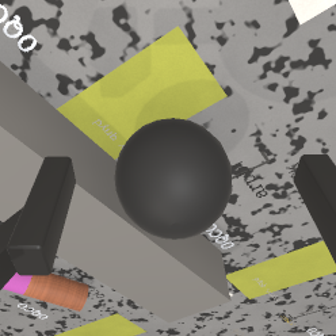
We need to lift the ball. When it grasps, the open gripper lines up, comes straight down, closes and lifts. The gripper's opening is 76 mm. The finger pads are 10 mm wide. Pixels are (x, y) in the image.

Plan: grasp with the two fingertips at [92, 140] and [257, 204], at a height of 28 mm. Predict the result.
It's held firmly, and lifts cleanly.
